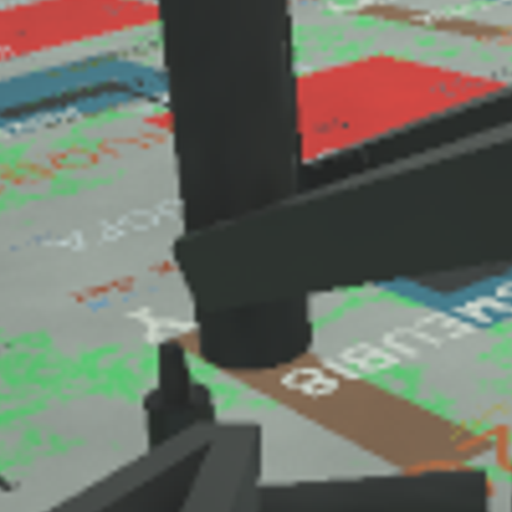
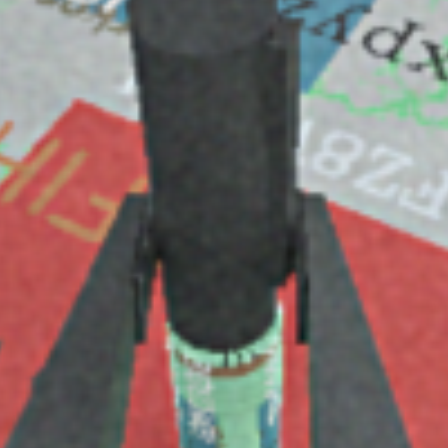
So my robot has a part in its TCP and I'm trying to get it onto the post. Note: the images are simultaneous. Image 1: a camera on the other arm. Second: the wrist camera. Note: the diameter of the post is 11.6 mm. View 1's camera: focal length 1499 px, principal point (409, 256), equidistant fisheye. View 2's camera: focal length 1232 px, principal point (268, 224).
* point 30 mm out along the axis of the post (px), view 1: (144, 155)
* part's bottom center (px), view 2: (221, 306)
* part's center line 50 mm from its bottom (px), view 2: (205, 54)
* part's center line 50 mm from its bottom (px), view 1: (220, 11)
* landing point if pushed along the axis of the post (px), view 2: (221, 311)
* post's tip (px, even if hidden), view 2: (220, 234)

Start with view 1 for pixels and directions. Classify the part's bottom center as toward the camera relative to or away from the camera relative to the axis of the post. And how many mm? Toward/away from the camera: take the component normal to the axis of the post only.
toward, 7 mm
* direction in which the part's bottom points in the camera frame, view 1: [0.06, 0.92, 0.38]
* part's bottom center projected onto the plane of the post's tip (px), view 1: (257, 354)

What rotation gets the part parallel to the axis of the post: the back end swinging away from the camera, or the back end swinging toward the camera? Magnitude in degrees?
away, 0.5°
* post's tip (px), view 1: (170, 345)
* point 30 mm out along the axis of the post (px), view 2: (213, 94)
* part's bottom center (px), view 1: (256, 346)
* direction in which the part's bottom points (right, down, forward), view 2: [0.01, 0.63, 0.78]
